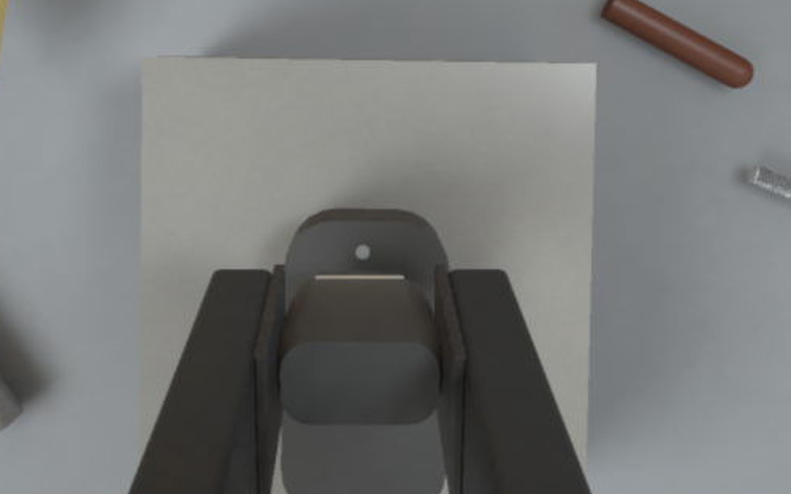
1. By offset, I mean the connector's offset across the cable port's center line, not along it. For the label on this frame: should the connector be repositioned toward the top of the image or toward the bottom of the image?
Bottom

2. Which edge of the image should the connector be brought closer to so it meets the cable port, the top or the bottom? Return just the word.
bottom
